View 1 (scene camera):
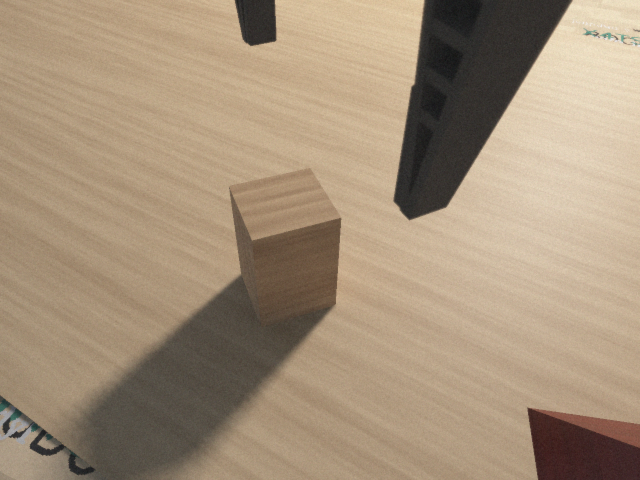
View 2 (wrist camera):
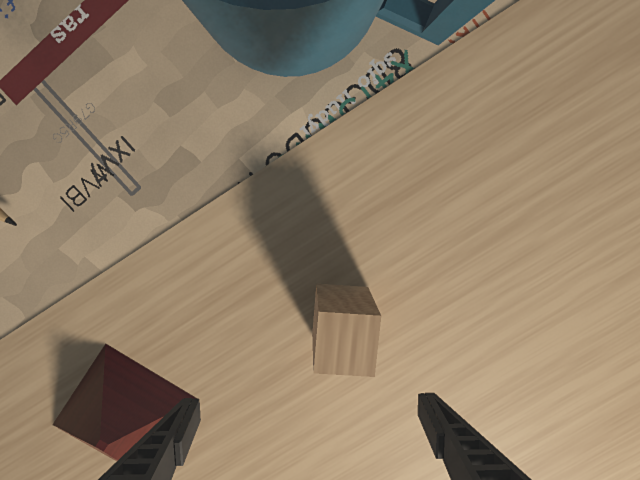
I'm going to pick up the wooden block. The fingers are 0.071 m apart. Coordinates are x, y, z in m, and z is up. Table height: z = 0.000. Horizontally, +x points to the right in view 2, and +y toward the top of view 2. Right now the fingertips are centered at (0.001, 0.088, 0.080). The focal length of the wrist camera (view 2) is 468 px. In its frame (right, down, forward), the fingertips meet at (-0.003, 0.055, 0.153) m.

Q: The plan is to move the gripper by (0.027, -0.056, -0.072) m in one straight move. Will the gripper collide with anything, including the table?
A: No

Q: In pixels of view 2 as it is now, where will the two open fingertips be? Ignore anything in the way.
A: (291, 433) and (432, 429)

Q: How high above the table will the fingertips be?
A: 0.008 m
